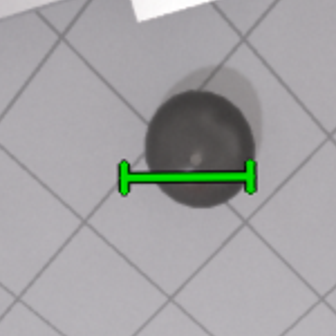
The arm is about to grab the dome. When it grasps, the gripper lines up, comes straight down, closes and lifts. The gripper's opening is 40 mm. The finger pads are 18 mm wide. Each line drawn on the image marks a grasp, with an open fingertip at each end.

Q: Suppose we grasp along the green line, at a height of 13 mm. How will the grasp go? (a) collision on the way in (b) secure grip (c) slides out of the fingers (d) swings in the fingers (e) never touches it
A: c
